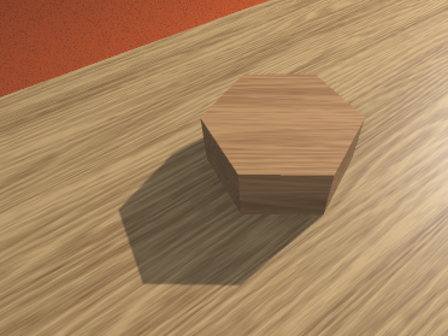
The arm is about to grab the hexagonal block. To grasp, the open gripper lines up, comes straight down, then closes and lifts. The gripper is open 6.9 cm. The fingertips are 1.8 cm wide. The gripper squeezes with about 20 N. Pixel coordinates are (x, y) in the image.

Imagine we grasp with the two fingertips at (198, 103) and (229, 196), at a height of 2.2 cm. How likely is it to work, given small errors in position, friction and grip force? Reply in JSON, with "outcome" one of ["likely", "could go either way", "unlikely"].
{"outcome": "could go either way"}
